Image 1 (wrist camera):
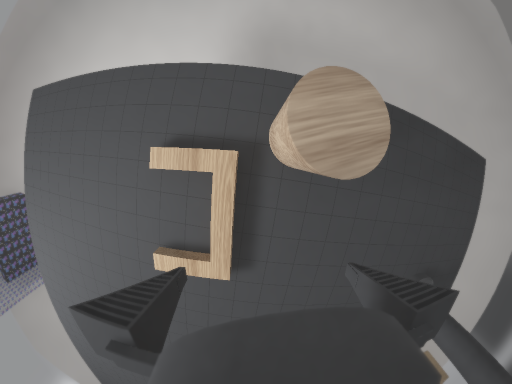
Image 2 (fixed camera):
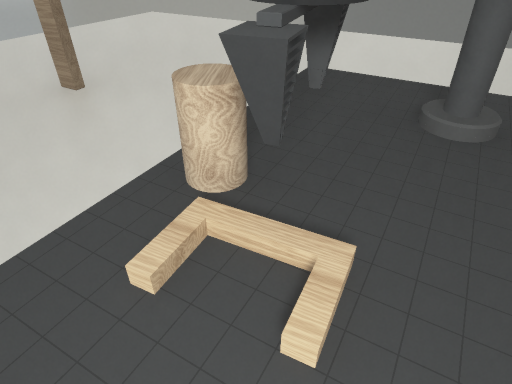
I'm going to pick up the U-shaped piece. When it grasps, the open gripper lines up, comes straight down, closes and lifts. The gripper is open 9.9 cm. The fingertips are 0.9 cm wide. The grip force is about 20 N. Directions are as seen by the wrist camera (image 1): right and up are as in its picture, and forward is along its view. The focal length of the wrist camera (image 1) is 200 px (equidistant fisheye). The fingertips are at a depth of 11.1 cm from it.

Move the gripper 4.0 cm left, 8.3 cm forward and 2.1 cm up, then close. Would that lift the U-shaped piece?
Yes.

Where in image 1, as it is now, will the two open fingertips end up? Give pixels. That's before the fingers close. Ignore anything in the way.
[175, 219] and [273, 220]

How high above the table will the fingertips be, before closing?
0.9 cm
